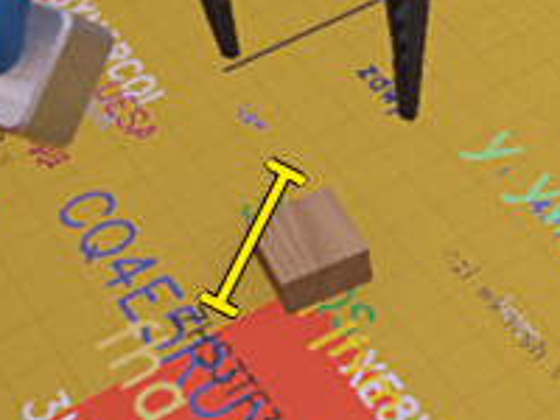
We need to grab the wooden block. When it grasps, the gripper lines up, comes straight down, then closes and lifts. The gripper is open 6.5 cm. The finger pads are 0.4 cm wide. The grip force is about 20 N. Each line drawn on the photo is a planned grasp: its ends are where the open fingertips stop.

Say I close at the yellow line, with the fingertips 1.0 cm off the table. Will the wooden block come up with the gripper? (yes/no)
no
